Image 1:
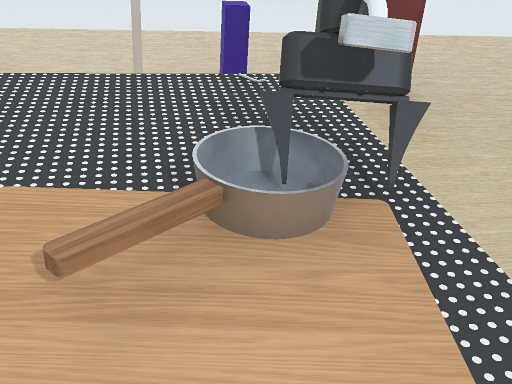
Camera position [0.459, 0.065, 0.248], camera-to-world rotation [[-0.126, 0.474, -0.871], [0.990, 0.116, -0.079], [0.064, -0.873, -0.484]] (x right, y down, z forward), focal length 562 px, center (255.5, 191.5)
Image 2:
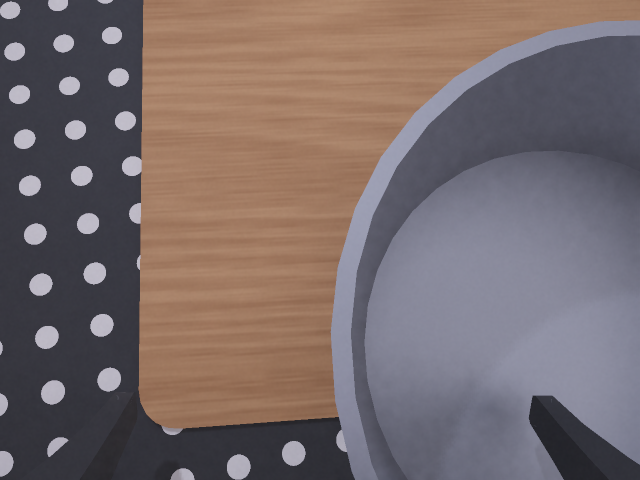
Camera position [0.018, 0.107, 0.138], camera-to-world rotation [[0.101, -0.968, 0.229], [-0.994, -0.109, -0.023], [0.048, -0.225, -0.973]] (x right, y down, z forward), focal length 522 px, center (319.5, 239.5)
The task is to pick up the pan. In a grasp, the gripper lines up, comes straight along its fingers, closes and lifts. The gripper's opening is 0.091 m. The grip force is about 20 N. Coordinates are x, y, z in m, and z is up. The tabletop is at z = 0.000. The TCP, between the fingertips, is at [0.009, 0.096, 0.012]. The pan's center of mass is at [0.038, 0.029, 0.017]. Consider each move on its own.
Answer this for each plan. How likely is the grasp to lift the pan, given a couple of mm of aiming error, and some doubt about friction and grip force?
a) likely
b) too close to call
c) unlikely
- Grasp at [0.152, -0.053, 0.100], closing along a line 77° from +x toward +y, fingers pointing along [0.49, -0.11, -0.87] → c
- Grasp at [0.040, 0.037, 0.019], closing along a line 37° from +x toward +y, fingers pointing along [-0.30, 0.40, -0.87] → c
